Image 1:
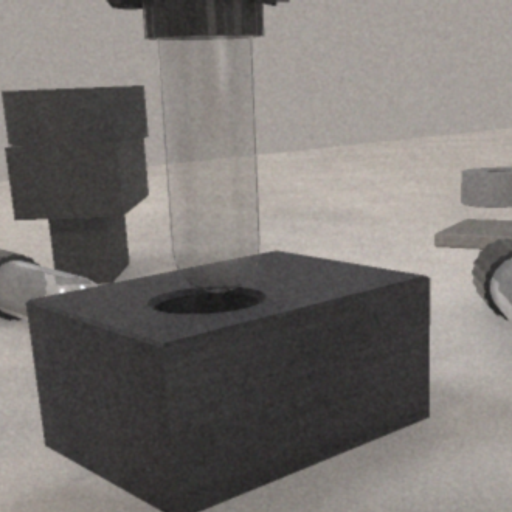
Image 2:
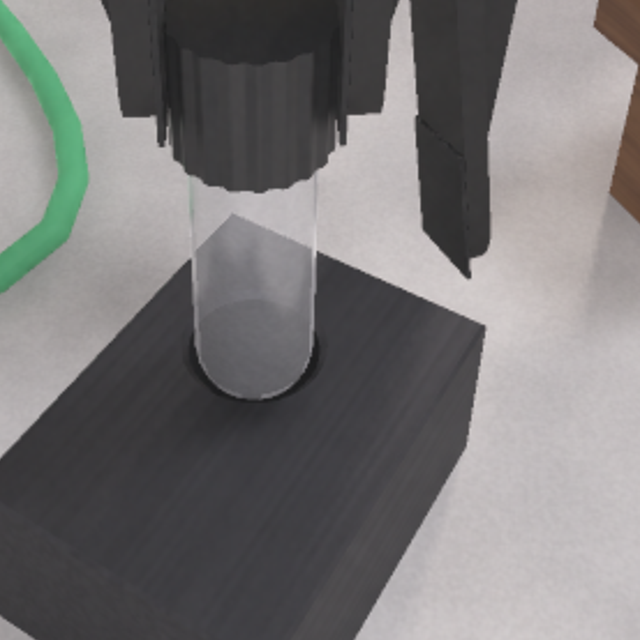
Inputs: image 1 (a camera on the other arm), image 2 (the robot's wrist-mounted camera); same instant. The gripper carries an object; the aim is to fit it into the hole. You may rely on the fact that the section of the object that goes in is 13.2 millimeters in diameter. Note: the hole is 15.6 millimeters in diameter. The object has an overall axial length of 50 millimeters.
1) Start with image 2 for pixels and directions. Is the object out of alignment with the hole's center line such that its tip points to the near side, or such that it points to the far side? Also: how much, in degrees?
0 degrees
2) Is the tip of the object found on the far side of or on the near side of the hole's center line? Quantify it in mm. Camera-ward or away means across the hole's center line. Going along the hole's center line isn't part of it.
5 mm to the near side
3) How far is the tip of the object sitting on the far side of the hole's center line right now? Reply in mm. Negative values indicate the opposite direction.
-5
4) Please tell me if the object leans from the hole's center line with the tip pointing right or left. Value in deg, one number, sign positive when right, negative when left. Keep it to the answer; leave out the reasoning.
+1
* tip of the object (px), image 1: (218, 290)
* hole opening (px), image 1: (207, 299)
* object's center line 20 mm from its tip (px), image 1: (211, 154)
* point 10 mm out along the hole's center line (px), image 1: (202, 230)
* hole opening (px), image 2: (254, 343)
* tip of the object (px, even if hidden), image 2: (254, 376)
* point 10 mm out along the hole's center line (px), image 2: (254, 284)
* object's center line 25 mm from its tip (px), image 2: (253, 217)
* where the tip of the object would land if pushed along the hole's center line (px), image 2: (254, 377)
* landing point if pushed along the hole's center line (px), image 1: (218, 291)
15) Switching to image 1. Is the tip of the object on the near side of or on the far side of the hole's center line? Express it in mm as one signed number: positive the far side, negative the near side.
+5
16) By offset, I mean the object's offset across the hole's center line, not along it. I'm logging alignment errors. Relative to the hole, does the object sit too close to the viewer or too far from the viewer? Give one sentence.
It sits too far from the viewer.
